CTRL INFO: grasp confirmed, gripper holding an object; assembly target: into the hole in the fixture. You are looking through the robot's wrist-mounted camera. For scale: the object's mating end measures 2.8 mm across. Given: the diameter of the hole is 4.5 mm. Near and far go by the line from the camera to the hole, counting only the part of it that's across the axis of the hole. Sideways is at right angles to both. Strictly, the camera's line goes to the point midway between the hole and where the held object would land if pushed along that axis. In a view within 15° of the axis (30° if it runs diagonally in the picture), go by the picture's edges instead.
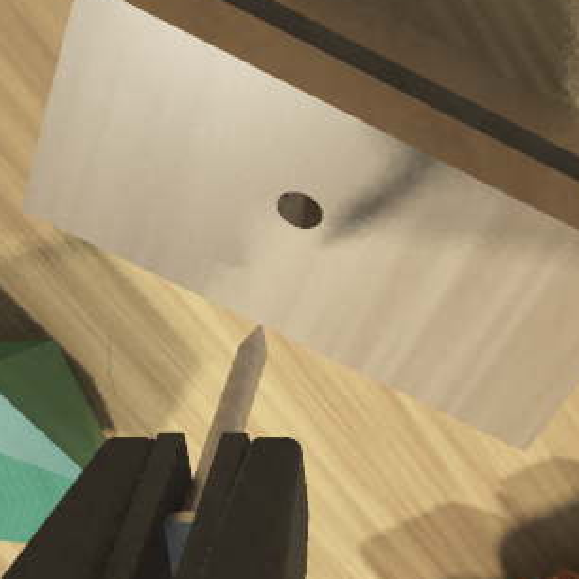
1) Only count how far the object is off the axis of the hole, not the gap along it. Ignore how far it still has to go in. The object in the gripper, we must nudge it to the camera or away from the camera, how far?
To the camera, 8.2 mm.

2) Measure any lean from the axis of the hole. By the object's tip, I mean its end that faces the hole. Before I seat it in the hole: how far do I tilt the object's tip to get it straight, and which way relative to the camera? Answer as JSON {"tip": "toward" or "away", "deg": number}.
{"tip": "toward", "deg": 14}

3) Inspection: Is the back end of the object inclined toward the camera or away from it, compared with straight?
The back end is inclined 14° toward the camera.

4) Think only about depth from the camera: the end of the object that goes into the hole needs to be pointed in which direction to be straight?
Toward the camera

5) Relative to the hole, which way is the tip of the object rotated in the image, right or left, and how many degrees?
Left, 6 degrees
